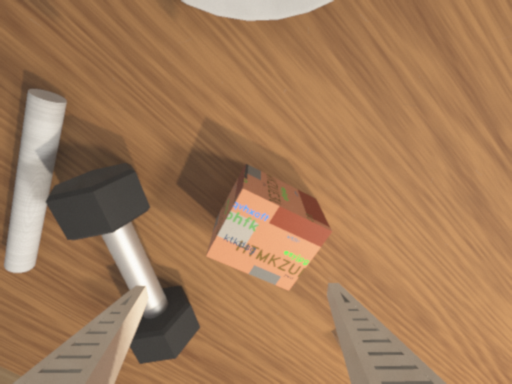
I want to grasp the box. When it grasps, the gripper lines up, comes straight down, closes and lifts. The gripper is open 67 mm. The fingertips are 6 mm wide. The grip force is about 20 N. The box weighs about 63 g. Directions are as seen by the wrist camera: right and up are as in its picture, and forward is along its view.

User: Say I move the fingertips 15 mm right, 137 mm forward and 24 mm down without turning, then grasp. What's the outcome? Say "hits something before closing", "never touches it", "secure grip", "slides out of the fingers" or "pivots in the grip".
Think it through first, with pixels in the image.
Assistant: Open fingertips: (226, 262) and (303, 261)
Their height above the table: 31 mm
Way in: clear.
The fingers overlap it by 25 mm from their tips.
They meet a corner or a slope.
That's too steep for friction to hold.
Answer: slides out of the fingers

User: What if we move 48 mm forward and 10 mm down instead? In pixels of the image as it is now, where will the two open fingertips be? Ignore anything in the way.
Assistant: (182, 277) and (304, 275)
